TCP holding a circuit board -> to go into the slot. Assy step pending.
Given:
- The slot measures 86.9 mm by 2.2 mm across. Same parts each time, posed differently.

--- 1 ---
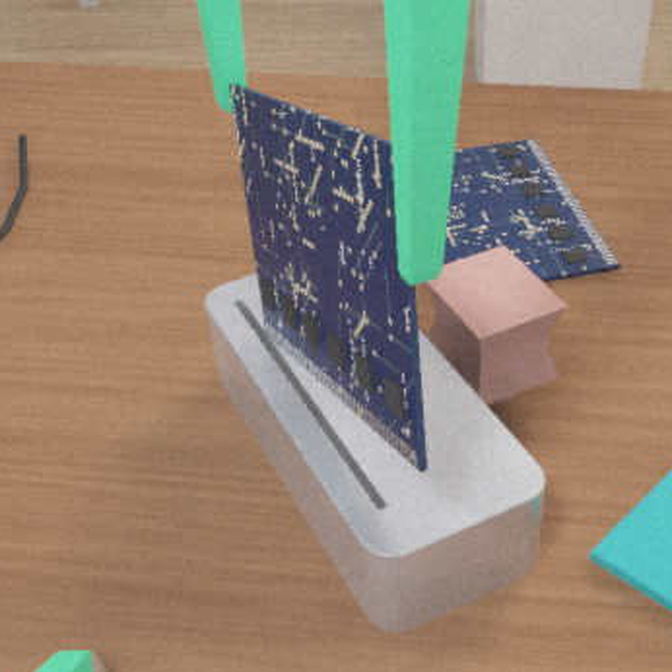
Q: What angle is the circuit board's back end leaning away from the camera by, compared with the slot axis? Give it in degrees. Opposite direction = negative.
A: +16
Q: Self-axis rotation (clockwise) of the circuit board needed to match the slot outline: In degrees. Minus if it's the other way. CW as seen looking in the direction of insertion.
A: 0
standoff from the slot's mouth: 12 mm

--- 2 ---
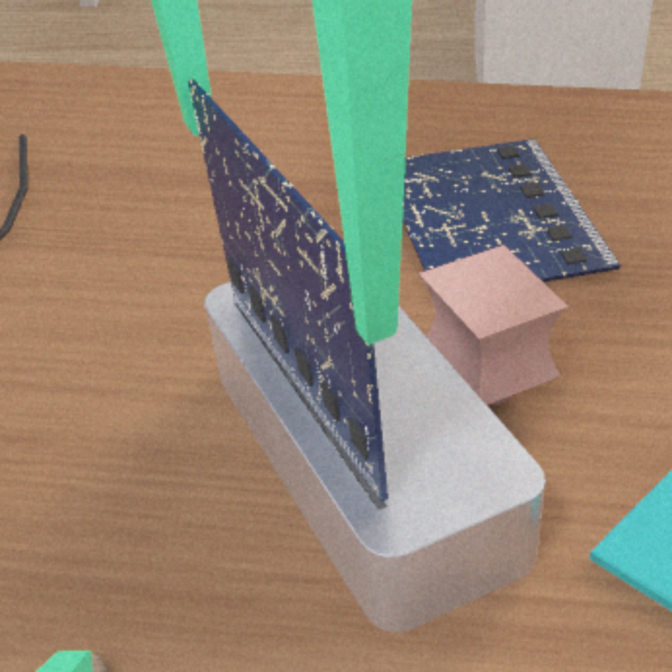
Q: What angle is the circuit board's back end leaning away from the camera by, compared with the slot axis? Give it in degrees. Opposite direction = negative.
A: 0
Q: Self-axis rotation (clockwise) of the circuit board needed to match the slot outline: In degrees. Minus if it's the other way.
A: +1
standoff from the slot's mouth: 1 mm

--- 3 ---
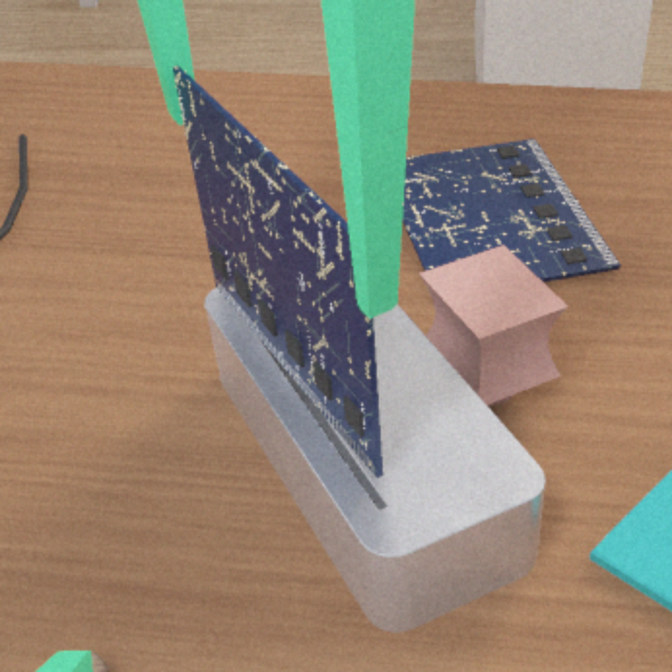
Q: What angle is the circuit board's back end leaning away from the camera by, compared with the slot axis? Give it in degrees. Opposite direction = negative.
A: 0
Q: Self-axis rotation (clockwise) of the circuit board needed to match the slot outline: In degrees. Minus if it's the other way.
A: +4
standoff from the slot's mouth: 1 mm

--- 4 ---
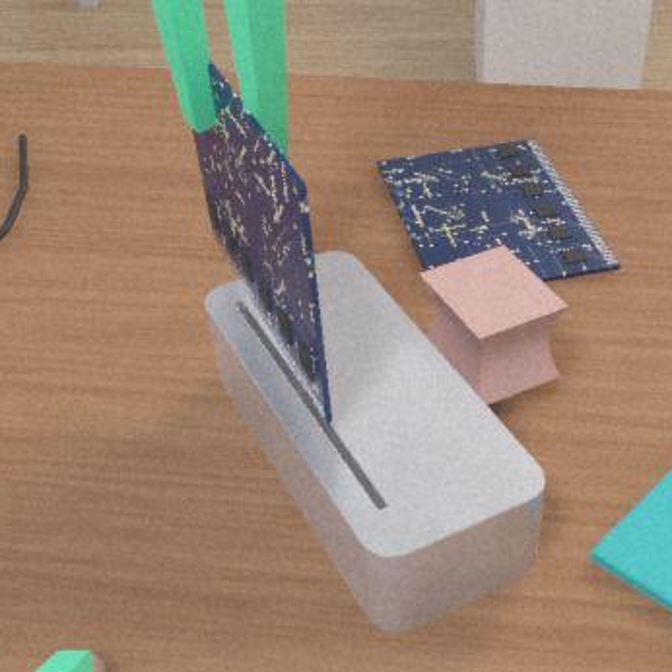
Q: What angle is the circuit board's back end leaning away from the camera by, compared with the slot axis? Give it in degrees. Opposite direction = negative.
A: 0
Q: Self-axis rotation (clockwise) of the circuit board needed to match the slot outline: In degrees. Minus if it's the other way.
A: -3
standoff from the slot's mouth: 5 mm
